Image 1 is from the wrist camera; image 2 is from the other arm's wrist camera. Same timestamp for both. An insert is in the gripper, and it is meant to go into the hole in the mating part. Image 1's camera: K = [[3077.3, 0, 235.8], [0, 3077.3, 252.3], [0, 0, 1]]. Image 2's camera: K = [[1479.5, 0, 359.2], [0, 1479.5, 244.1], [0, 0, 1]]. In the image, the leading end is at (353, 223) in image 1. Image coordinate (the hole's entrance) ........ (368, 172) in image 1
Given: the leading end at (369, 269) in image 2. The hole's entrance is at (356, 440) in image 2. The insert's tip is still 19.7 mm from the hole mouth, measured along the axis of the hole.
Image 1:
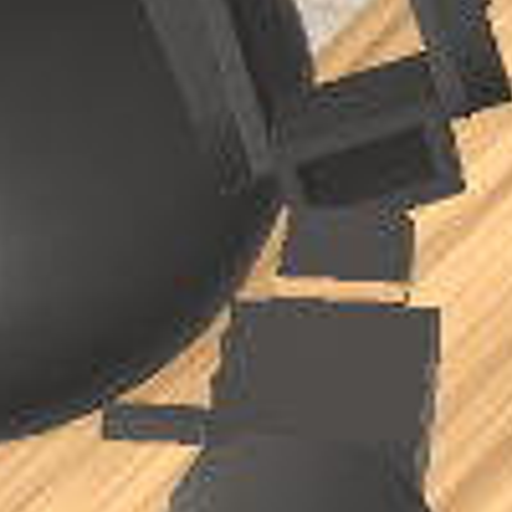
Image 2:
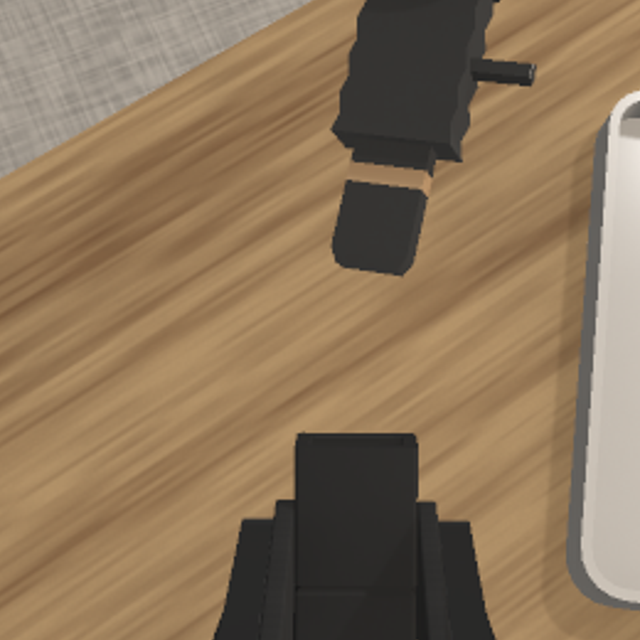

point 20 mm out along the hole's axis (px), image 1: (373, 229)
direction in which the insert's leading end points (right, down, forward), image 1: [0.12, -0.55, 0.82]
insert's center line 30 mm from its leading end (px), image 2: (423, 24)
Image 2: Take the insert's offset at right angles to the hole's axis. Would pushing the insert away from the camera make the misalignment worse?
No
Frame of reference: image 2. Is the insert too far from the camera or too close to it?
Too close to the camera, by 0.8 mm.
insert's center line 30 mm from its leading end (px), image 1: (310, 479)
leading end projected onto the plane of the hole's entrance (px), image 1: (350, 167)
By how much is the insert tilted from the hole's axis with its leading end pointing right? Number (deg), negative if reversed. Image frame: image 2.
-11.8
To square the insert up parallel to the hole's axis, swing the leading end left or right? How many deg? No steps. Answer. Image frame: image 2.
right, 11.8 deg
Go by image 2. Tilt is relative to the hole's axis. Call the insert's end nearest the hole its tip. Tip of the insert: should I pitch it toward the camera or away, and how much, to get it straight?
Away, 17.8°
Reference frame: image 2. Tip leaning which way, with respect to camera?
Toward the camera.
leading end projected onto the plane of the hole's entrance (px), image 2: (367, 441)
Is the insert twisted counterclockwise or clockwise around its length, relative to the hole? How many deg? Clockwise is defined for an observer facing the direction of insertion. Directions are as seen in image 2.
clockwise, 18.5 deg
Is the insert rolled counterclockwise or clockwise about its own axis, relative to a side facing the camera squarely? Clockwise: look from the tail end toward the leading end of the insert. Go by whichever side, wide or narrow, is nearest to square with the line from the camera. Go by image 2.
clockwise
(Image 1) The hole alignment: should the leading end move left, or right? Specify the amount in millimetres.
right, 1.4 mm
